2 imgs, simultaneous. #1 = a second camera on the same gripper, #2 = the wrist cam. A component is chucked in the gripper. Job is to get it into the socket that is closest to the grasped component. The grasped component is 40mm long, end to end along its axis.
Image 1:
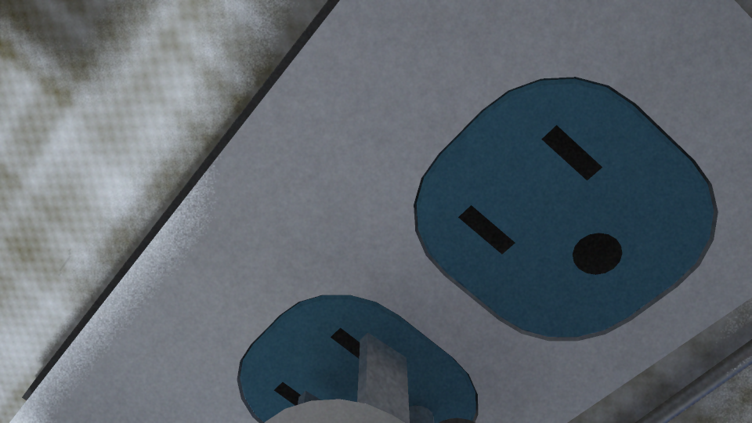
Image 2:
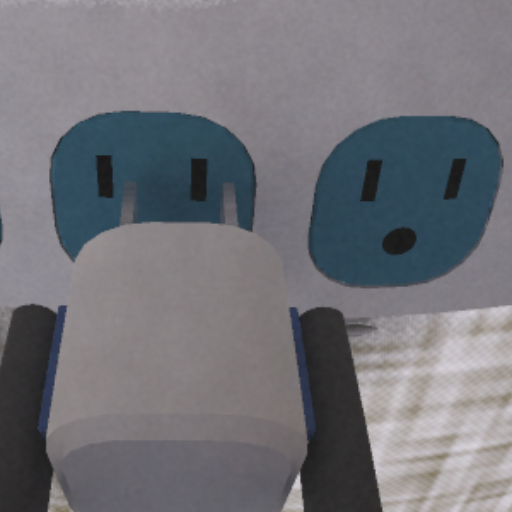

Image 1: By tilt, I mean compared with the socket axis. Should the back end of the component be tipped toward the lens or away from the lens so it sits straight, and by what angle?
Toward the lens, 2.1°

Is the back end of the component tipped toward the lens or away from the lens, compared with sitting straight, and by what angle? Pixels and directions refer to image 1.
Away from the lens, 2.1°

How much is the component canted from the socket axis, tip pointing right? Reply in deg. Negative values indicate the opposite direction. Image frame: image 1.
-7.3

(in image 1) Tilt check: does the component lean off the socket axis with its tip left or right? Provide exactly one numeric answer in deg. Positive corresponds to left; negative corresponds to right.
7.3

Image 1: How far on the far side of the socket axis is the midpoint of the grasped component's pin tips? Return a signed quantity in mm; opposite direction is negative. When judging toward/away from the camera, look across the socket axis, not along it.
-2.4

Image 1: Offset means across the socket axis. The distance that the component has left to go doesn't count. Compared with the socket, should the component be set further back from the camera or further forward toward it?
Further back
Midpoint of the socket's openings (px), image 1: (355, 396)
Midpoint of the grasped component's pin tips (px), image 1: (382, 394)
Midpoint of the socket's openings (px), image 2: (152, 209)
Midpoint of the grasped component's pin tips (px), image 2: (178, 224)
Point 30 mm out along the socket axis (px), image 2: (130, 379)
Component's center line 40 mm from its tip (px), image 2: (176, 502)
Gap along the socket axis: 1.1 mm
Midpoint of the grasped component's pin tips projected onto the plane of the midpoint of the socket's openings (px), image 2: (179, 219)
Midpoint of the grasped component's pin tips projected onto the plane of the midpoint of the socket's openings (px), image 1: (383, 388)
